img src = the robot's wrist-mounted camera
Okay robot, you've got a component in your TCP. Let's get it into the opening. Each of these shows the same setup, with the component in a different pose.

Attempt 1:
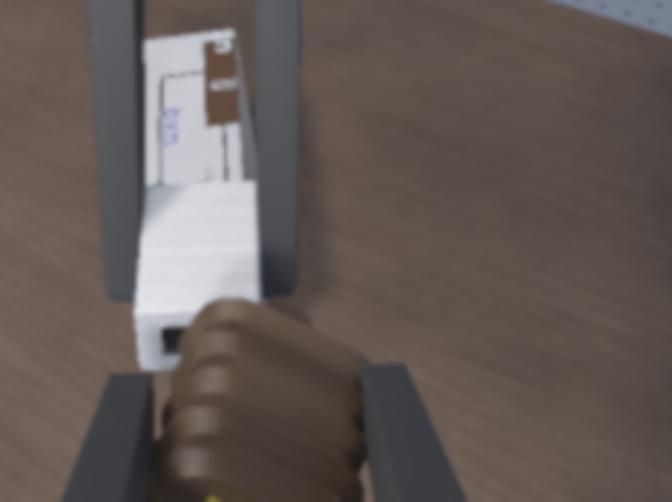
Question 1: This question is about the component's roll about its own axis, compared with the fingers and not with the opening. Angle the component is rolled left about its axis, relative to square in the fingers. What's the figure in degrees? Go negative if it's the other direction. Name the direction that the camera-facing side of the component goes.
-27

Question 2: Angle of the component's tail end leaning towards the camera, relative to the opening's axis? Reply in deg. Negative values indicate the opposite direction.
+5

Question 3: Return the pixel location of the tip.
(284, 312)

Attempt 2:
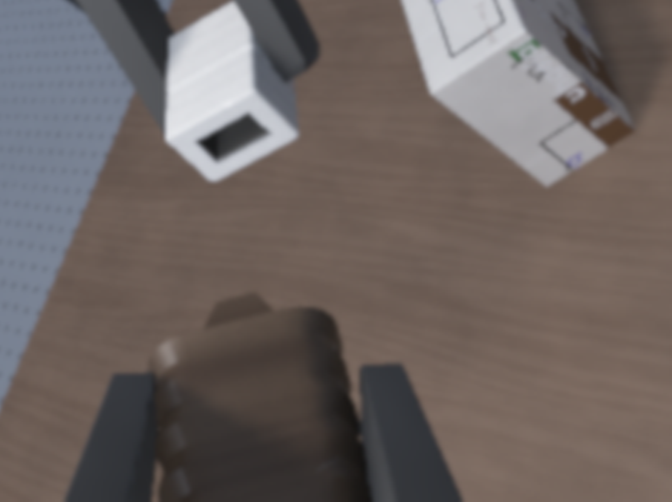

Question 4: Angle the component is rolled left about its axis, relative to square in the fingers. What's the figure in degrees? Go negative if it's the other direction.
+10

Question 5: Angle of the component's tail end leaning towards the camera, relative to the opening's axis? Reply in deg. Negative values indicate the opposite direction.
-2

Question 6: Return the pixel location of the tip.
(238, 302)

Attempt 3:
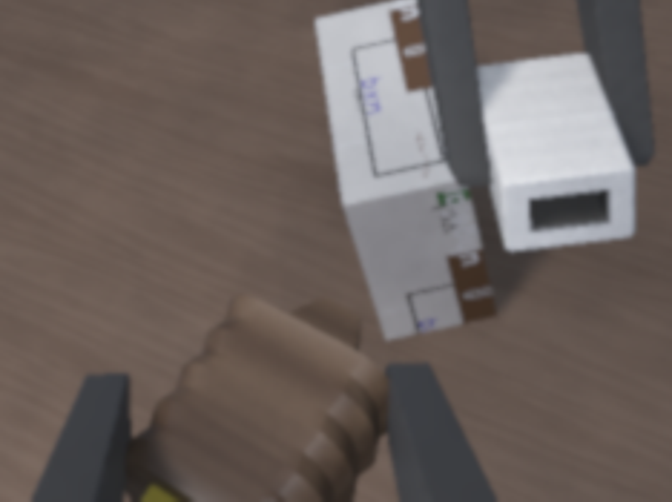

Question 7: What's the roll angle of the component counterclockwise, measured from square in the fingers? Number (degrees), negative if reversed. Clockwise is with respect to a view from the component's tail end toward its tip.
+5

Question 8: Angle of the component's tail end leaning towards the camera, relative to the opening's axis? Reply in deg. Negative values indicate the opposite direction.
0

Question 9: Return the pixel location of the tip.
(342, 312)

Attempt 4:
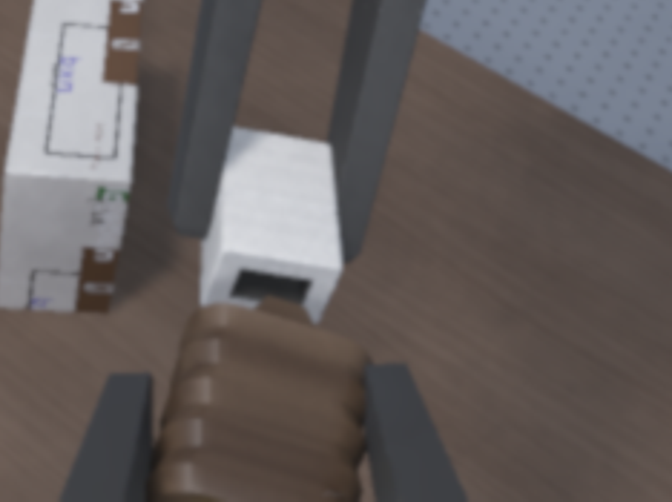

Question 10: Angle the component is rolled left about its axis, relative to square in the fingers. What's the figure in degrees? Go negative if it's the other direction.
-15

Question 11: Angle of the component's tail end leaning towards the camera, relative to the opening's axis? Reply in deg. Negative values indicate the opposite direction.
+2

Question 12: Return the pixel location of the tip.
(284, 308)

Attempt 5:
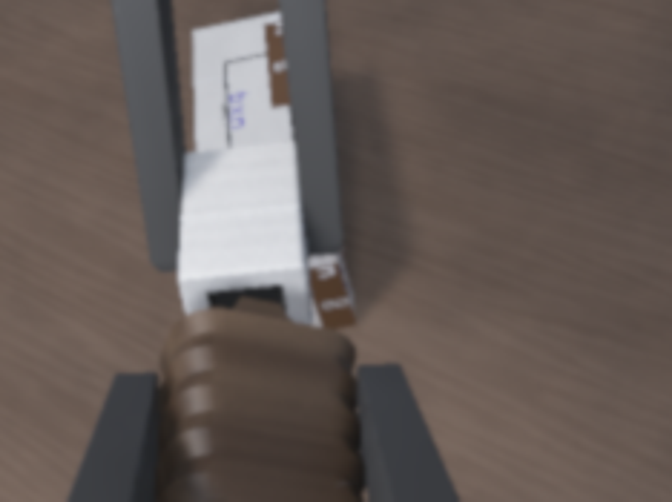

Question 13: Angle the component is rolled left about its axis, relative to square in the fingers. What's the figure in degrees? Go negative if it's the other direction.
-17

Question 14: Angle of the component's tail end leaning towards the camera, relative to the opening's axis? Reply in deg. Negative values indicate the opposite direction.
+2

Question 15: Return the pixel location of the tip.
(257, 307)

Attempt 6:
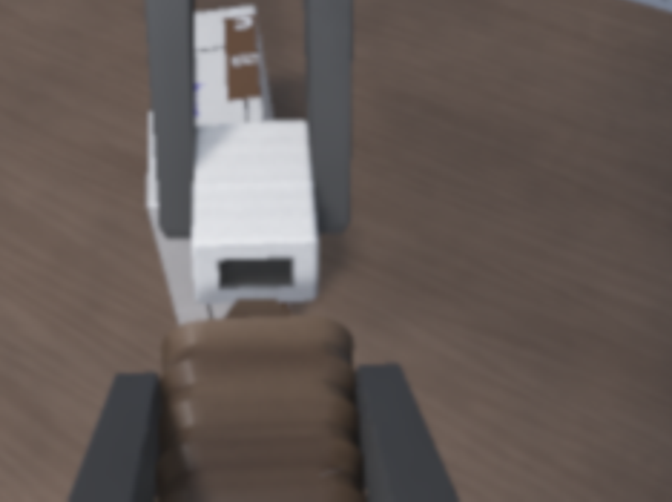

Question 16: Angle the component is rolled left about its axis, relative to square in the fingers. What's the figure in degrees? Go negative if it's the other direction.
0

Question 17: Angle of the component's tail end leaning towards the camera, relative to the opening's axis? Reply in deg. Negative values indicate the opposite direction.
0

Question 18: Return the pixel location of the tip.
(256, 305)
